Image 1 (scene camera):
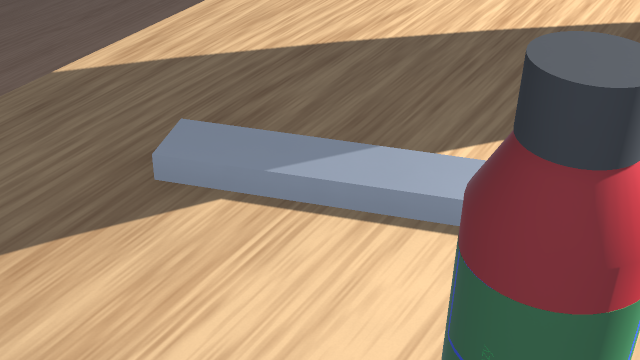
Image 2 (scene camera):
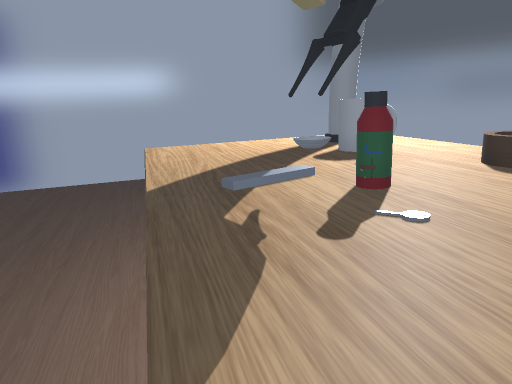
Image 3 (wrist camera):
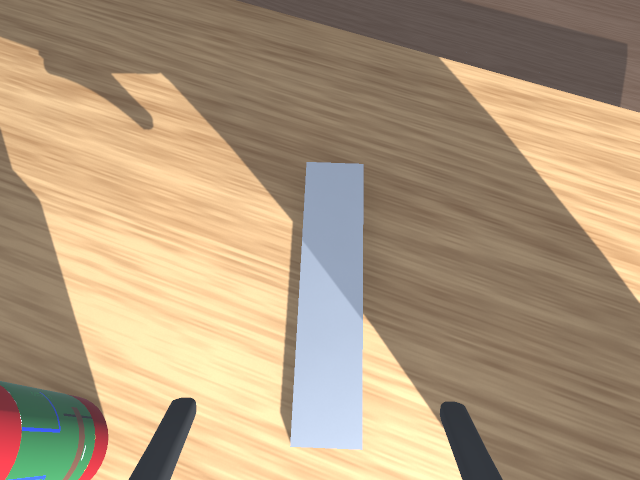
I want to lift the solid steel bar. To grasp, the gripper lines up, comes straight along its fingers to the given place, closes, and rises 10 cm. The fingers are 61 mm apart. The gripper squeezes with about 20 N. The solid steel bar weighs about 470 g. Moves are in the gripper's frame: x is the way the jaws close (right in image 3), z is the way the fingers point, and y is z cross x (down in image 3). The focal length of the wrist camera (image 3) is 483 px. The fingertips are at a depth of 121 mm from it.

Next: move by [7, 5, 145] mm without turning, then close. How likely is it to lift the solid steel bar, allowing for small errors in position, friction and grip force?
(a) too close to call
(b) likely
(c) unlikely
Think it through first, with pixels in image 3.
Open fingertips: [276, 246] and [389, 248]
Their height above the table: 7 mm
Way in: clear.
The fingers overlap it by 9 mm from their tips.
Width at the pads: 31 mm
Once gripped, the pads press on it head-on.
Weight: about 470 g
Center of mass: [330, 292]
The pads can hold that.
Answer: b
